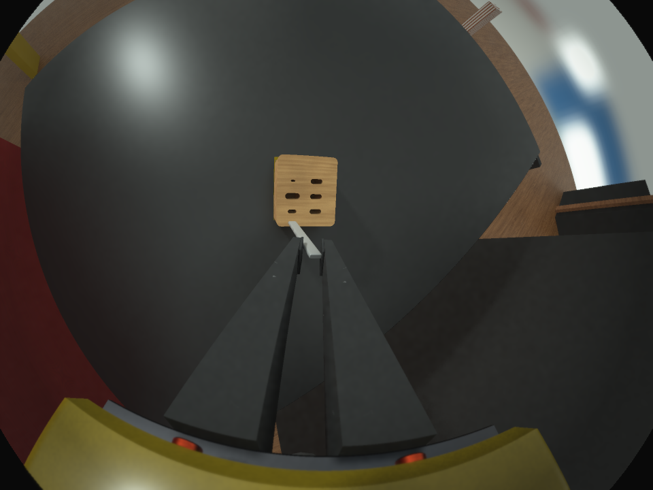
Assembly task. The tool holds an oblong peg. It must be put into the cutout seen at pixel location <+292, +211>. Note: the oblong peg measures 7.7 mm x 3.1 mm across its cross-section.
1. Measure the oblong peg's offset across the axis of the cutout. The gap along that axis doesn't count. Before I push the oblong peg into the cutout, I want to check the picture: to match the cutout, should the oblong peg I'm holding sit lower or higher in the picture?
higher
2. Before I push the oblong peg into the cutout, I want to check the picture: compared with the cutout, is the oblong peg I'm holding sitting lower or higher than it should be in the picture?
lower
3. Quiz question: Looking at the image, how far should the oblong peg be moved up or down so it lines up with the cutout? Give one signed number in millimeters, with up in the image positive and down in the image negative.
+9.4 mm
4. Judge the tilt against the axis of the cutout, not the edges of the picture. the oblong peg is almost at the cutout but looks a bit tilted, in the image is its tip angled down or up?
its tip is angled up.
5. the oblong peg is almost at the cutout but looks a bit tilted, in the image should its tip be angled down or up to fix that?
its tip should be angled down.
